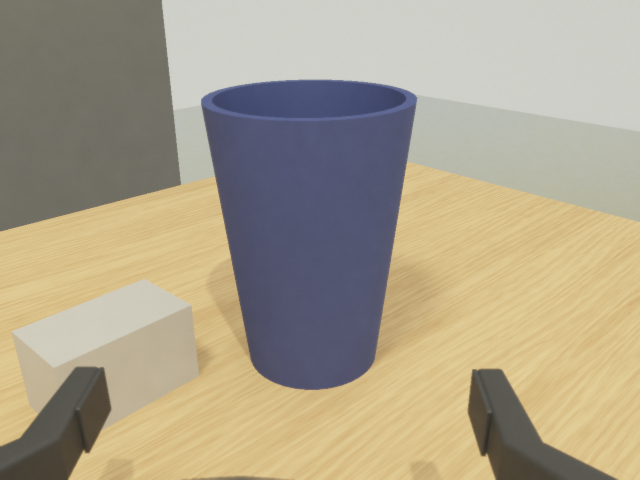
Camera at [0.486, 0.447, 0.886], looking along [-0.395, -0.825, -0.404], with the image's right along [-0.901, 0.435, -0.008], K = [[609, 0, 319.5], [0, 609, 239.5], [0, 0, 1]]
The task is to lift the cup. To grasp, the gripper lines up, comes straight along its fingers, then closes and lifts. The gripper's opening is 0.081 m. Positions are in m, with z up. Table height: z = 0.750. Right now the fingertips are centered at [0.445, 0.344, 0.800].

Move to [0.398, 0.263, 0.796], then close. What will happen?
It's held firmly, and lifts cleanly.
